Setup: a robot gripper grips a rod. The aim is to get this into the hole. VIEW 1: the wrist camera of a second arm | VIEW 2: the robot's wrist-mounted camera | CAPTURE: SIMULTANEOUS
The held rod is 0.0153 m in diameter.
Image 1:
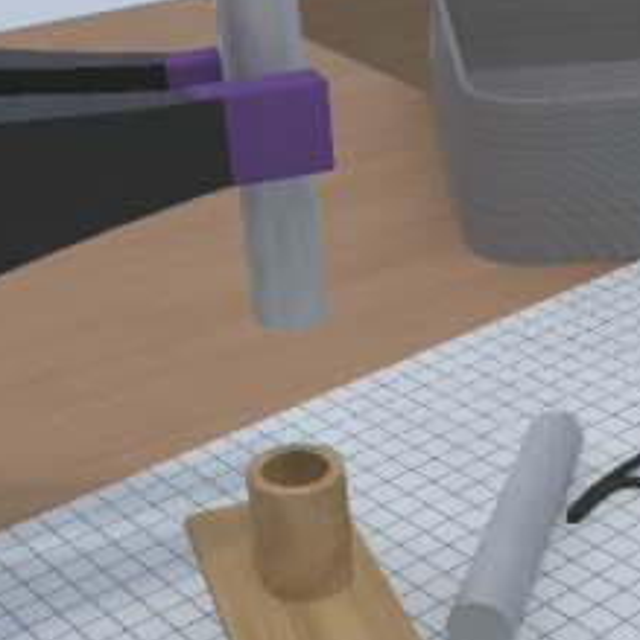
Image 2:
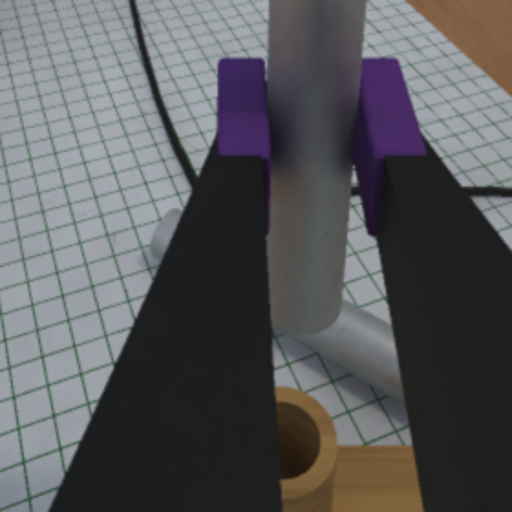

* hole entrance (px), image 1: (295, 468)
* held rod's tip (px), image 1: (289, 314)
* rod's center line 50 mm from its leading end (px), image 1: (262, 60)
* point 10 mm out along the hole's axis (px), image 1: (290, 429)
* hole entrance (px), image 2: (281, 438)
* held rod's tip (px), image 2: (301, 299)
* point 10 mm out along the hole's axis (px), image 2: (283, 407)
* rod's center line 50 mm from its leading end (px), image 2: (313, 82)
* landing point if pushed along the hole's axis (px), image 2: (294, 429)
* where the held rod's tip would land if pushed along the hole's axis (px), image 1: (306, 472)

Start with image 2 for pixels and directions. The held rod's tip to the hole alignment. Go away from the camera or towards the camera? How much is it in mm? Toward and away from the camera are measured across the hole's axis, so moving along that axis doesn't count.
towards, 2.3 mm

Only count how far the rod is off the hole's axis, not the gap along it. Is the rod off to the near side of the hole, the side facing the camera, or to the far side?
far

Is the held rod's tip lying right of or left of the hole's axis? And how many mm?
right, 2.5 mm

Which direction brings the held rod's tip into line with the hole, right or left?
left

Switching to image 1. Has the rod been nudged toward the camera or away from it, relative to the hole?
Toward it

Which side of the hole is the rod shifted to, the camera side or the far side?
The camera side, 2.3 mm.
